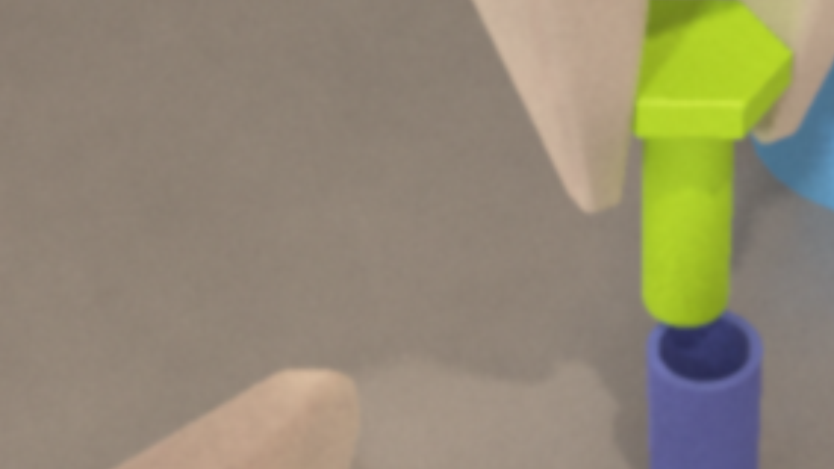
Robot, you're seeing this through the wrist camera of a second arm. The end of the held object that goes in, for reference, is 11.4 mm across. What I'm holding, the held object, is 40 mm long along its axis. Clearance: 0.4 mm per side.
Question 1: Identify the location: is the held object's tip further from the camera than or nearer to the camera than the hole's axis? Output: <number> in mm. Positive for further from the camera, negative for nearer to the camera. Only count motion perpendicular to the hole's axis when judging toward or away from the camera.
8.0
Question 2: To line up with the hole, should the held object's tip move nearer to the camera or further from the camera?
Nearer
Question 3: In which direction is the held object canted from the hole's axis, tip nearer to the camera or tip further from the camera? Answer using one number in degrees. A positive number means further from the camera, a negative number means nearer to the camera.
-1
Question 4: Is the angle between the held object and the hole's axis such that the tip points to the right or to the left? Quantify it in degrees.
Left, 1 deg
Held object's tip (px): (685, 296)
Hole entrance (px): (704, 348)
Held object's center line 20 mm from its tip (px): (687, 180)
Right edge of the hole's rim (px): (751, 348)
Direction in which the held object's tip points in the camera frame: [-0.07, 0.69, 0.72]
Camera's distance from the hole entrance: 25.0 cm
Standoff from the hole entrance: 1.6 mm
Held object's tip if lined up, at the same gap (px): (704, 339)
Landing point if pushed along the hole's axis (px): (685, 305)
